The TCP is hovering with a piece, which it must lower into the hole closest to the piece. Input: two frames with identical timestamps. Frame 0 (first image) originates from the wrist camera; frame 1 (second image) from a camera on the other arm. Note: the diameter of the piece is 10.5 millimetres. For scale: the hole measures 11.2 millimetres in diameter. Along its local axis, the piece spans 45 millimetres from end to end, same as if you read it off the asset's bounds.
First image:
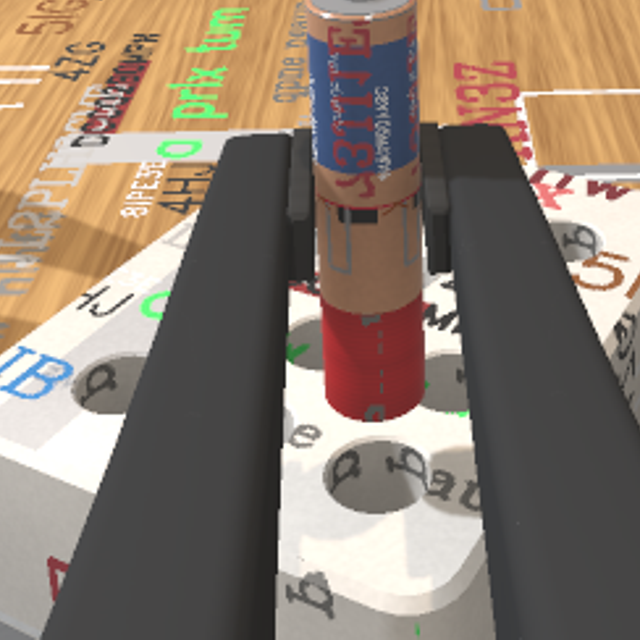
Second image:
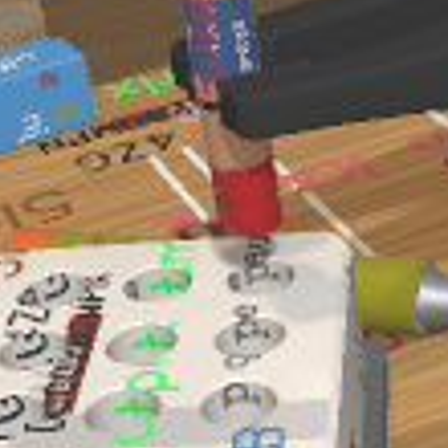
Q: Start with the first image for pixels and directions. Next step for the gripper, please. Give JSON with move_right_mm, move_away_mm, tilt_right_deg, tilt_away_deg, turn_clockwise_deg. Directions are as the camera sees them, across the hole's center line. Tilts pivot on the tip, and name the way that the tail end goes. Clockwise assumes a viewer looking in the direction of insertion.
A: {"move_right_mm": 0.1, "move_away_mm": -0.1, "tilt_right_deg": 0, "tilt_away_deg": 0, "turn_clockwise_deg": 0}

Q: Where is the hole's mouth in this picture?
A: (379, 472)

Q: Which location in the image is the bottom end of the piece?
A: (375, 391)

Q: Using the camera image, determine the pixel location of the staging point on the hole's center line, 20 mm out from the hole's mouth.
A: (373, 310)

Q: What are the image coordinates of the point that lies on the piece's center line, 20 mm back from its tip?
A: (369, 221)

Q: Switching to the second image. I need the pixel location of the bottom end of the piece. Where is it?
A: (251, 224)

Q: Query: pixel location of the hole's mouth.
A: (260, 275)

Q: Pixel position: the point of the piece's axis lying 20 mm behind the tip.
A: (233, 113)

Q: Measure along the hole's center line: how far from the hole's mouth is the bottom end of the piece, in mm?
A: 10.1 mm

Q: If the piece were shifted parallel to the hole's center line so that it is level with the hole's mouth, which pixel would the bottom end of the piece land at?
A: (260, 276)

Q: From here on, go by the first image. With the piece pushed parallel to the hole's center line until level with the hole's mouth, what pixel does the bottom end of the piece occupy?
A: (378, 472)
